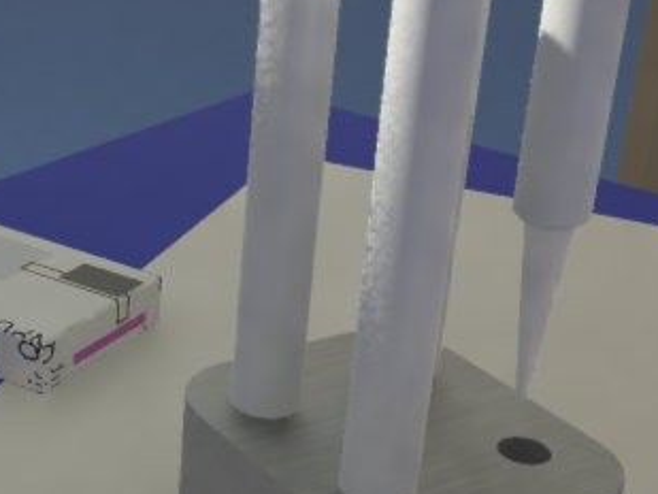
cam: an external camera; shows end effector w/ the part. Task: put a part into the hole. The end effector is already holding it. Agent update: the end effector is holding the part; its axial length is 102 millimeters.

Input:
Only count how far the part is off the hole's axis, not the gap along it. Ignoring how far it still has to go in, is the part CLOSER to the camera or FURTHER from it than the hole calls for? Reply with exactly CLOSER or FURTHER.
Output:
FURTHER

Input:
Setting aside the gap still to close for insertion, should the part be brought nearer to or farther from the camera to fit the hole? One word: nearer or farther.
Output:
nearer

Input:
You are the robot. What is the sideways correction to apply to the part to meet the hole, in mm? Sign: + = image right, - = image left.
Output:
+1.6 mm

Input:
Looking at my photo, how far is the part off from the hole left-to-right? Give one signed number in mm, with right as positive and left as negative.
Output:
-1.6 mm
